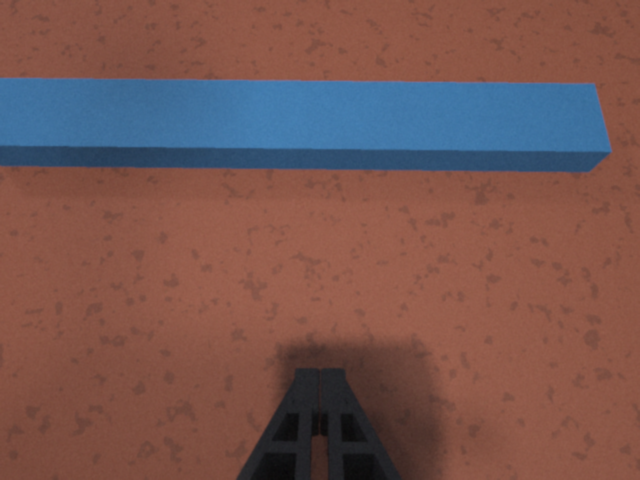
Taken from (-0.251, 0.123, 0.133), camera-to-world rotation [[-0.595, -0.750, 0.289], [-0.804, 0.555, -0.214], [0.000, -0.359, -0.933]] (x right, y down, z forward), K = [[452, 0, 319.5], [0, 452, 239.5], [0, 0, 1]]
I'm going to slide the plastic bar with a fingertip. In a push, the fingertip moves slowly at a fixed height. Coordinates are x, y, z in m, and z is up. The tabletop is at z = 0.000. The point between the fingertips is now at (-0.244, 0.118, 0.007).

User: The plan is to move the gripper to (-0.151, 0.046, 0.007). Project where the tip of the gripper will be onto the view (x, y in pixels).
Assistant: (325, 38)

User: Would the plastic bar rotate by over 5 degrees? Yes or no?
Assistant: Yes
